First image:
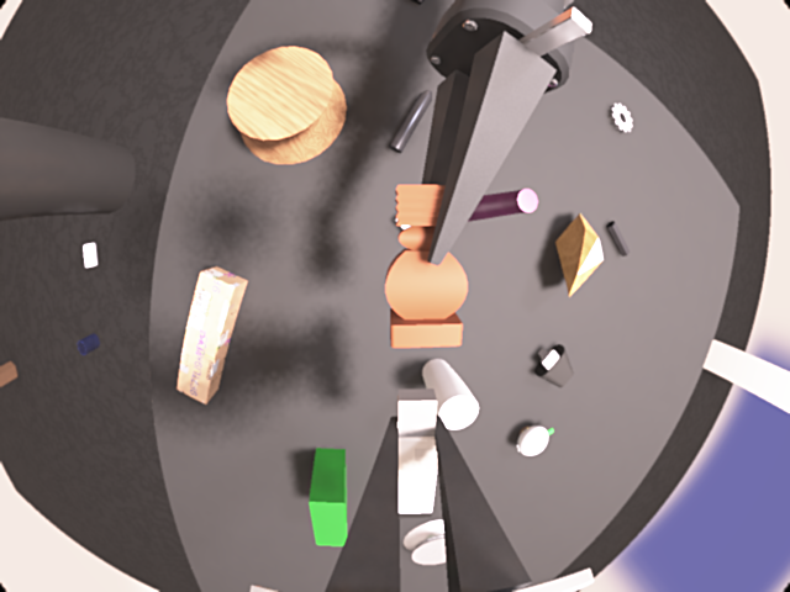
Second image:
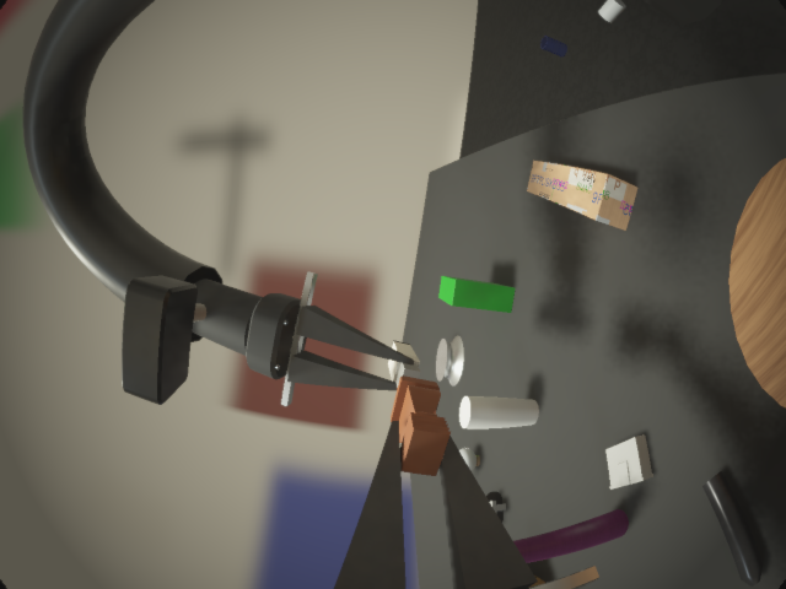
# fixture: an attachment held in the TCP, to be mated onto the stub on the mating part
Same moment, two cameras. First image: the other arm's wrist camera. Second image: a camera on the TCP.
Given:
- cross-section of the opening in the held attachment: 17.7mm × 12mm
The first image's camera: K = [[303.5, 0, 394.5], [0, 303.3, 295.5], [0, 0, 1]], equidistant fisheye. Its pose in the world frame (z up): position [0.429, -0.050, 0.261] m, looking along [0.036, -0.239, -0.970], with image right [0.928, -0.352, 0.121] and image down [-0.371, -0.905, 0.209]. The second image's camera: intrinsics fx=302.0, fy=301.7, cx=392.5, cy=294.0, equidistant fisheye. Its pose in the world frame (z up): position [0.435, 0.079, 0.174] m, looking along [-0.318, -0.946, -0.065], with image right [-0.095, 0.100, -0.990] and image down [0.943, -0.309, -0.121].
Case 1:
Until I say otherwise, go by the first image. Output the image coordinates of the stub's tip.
(416, 394)
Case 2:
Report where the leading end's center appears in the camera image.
(423, 336)
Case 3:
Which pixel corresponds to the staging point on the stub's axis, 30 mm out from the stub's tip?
(418, 333)
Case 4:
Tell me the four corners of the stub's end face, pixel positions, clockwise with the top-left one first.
(398, 389), (433, 388), (436, 400), (398, 401)
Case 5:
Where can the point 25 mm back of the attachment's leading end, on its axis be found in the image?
(424, 278)
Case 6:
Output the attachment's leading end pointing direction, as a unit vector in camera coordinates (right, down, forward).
[0.01, 0.97, 0.26]
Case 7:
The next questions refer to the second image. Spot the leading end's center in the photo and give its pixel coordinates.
(413, 400)
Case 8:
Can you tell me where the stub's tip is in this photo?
(409, 381)
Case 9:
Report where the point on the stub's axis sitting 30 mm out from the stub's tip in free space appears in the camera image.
(415, 398)
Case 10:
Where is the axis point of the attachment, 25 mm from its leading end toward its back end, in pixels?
(417, 417)
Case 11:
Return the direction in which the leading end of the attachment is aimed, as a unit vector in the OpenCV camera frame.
[-0.01, -0.03, 1.00]
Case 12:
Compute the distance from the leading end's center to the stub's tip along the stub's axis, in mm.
29
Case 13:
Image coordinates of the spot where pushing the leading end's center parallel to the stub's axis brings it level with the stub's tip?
(408, 384)
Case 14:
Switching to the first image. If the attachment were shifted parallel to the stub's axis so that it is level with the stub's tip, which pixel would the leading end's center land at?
(421, 395)
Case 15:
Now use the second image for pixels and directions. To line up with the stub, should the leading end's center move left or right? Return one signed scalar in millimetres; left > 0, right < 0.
-1
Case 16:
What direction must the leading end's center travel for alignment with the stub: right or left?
Right
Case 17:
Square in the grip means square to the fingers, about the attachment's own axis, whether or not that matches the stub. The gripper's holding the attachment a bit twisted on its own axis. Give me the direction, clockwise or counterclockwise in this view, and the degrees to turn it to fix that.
Counterclockwise, 14°
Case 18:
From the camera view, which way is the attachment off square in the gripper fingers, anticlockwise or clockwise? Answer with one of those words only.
clockwise
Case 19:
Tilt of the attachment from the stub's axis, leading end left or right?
Right
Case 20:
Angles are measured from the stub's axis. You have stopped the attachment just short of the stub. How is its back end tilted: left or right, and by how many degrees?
Left, 3°
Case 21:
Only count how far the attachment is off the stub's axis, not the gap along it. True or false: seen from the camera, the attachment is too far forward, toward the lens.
False
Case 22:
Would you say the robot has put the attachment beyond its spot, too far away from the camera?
Yes
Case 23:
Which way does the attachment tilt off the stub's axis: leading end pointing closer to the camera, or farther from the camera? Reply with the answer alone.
Farther
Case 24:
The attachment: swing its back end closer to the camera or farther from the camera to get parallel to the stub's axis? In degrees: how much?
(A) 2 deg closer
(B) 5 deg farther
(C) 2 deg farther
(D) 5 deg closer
C
